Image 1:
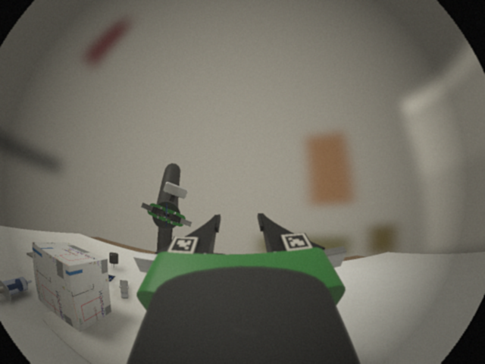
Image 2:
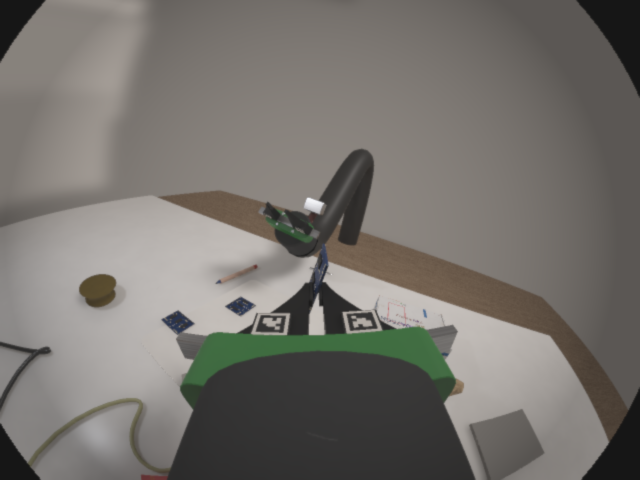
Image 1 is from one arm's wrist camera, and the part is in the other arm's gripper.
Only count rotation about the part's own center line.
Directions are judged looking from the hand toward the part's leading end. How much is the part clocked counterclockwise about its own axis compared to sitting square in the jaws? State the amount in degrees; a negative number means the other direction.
-20
